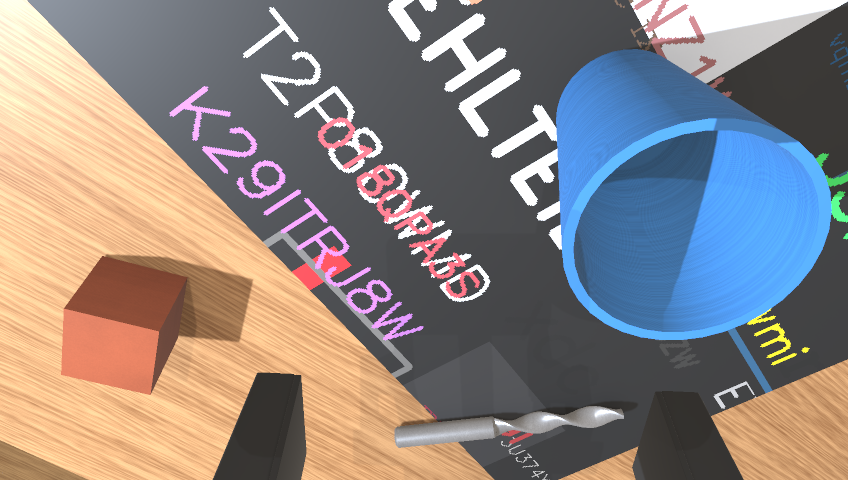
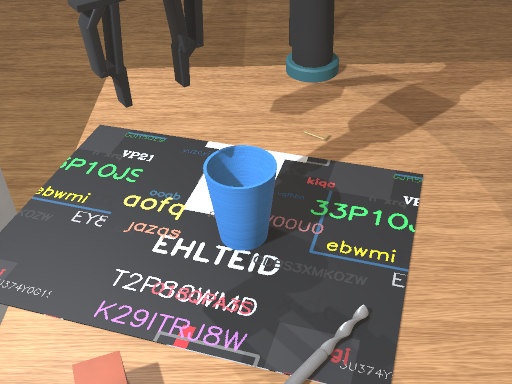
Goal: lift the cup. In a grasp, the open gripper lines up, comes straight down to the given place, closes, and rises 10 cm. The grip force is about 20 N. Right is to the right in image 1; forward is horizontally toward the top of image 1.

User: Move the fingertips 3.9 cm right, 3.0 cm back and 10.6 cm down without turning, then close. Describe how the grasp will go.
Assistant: It's held firmly, and lifts cleanly.

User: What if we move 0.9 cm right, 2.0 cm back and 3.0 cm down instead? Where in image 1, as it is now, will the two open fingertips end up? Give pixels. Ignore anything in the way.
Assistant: [378, 374] and [633, 385]

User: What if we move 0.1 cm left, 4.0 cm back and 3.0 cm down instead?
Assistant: [337, 441] and [575, 451]

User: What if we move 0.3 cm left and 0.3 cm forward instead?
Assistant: [283, 399] and [627, 414]

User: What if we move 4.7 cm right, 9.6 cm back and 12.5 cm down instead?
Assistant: [504, 348] and [644, 355]

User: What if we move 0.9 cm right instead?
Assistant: [359, 415] and [697, 431]

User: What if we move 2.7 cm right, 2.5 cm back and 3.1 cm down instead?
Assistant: [463, 391] and [713, 402]

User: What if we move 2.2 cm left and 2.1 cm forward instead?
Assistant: [140, 307] and [516, 325]

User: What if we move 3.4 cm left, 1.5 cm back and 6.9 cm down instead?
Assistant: [218, 251] and [431, 261]
